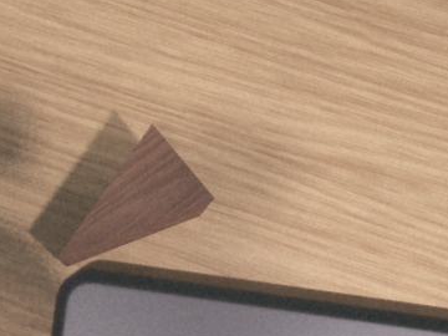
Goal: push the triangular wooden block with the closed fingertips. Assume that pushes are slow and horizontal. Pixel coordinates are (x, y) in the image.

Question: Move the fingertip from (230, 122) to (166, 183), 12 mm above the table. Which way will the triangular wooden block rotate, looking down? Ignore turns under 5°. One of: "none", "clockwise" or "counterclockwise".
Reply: none
